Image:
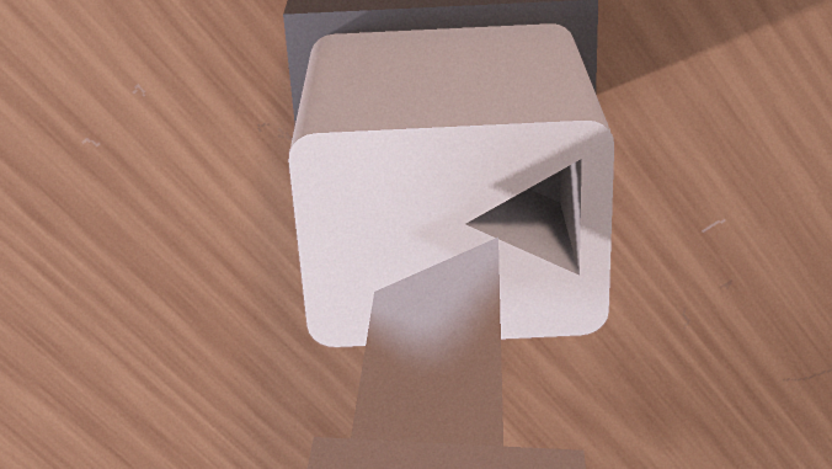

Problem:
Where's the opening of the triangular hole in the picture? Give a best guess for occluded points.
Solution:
(541, 220)
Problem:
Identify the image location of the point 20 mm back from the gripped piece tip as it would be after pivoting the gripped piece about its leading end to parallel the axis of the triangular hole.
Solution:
(459, 369)
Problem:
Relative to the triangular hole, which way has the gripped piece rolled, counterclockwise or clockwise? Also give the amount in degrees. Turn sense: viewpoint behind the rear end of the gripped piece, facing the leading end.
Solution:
4° clockwise
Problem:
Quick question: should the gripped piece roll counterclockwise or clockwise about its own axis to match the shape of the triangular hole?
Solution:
counterclockwise
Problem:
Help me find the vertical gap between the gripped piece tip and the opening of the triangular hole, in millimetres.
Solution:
18.2
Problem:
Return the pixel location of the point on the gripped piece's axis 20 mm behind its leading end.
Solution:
(451, 369)
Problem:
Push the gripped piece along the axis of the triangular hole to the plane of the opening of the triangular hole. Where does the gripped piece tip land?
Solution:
(450, 239)
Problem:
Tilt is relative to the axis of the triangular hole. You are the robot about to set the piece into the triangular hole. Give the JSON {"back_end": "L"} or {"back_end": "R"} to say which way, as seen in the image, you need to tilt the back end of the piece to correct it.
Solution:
{"back_end": "R"}
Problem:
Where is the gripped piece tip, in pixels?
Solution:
(454, 295)
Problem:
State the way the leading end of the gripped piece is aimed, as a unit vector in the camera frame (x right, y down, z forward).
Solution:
[0.04, -0.44, 0.90]
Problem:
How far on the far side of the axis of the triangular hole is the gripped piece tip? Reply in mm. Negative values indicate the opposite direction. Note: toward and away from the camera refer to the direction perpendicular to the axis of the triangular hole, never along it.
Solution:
1.2
